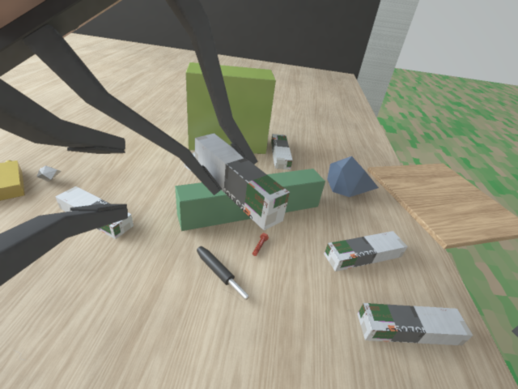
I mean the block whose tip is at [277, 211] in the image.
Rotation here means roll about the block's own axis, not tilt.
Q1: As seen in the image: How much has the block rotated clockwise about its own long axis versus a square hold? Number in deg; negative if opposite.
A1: +31
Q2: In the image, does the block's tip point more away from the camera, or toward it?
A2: Toward
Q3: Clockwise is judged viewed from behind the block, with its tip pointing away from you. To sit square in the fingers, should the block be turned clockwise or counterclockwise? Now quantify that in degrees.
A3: Clockwise, 31°
